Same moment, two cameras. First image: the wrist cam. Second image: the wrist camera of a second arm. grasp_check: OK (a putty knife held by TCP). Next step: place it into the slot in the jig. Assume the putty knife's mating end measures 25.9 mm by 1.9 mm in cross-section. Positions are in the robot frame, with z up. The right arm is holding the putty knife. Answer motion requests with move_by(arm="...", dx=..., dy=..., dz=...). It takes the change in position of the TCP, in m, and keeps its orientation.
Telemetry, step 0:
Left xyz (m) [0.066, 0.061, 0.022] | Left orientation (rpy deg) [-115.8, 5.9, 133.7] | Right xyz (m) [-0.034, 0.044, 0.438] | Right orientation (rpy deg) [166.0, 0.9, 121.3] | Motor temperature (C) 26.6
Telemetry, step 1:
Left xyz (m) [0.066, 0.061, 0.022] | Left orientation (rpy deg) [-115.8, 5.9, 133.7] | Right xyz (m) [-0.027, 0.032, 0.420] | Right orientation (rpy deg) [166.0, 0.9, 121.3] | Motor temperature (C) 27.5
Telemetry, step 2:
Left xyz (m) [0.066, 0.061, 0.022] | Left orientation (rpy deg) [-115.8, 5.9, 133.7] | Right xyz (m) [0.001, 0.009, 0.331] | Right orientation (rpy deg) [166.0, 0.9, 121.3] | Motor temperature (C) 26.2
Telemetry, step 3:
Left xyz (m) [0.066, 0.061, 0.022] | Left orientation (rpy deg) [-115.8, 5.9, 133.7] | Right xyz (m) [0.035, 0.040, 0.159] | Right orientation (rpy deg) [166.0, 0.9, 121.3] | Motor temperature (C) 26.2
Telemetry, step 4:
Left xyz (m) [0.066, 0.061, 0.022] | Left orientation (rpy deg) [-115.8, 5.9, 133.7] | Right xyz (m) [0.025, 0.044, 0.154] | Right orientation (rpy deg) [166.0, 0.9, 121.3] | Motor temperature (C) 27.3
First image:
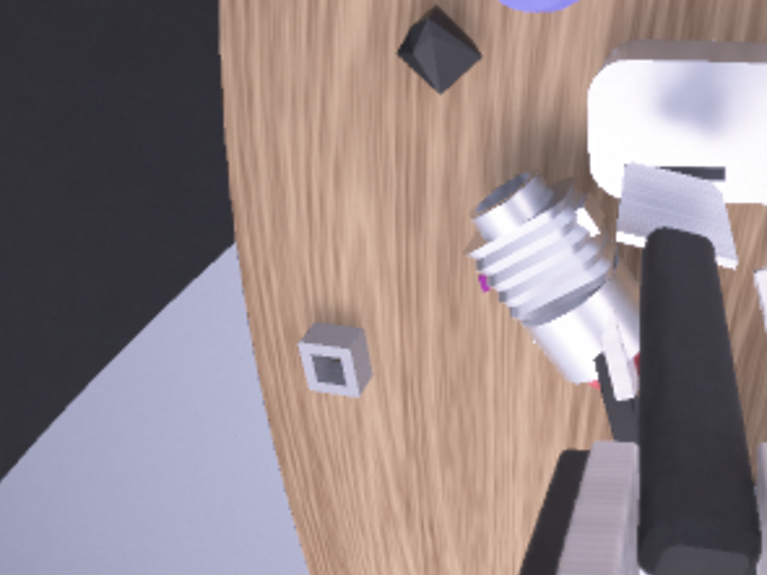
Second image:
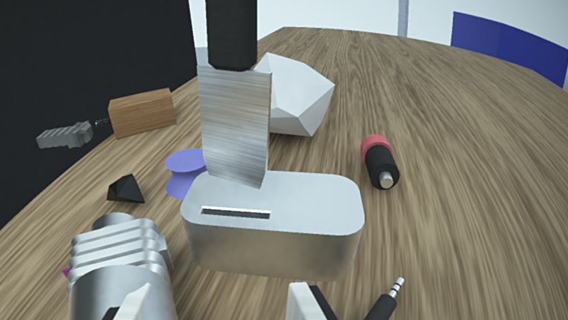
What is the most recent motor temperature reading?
27.3 C
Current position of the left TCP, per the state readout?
[0.066, 0.061, 0.022]
